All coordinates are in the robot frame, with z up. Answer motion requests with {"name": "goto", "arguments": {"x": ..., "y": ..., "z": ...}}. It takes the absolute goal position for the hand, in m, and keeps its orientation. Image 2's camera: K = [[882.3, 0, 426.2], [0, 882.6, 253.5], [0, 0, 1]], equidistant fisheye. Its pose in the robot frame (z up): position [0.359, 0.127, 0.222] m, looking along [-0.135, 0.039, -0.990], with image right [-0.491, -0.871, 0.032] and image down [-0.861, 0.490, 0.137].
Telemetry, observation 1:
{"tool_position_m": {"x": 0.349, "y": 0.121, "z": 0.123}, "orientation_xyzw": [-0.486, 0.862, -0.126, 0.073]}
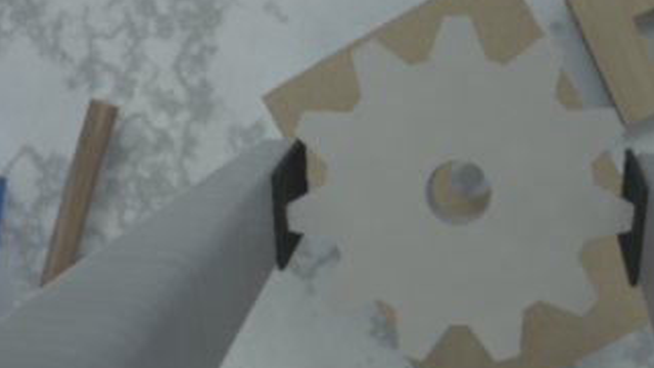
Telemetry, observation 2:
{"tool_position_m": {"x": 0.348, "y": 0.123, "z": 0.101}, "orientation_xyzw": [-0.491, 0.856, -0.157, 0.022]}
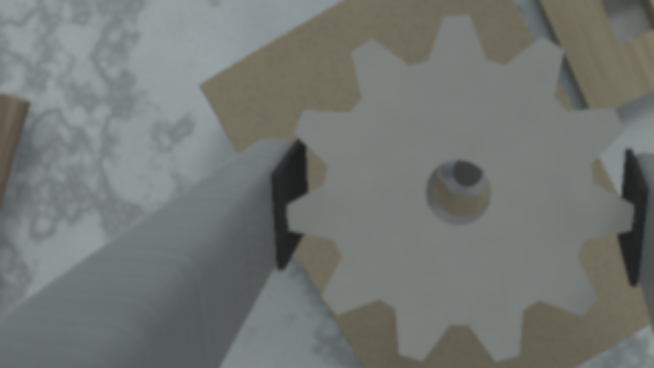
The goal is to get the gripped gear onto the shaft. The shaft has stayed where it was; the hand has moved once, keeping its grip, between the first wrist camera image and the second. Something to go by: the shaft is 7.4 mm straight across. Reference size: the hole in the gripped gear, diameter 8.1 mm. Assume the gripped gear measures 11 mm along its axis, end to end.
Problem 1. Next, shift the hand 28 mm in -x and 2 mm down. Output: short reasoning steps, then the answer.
Now at {"x": 0.348, "y": 0.123, "z": 0.101}
Move by {"x": -0.028, "y": 0.000, "z": -0.002}
x: 0.348 - 0.028 = 0.320
y: 0.123 + 0.000 = 0.123
z: 0.101 - 0.002 = 0.099
=> {"name": "goto", "arguments": {"x": 0.320, "y": 0.123, "z": 0.099}}

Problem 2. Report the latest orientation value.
[-0.491, 0.856, -0.157, 0.022]
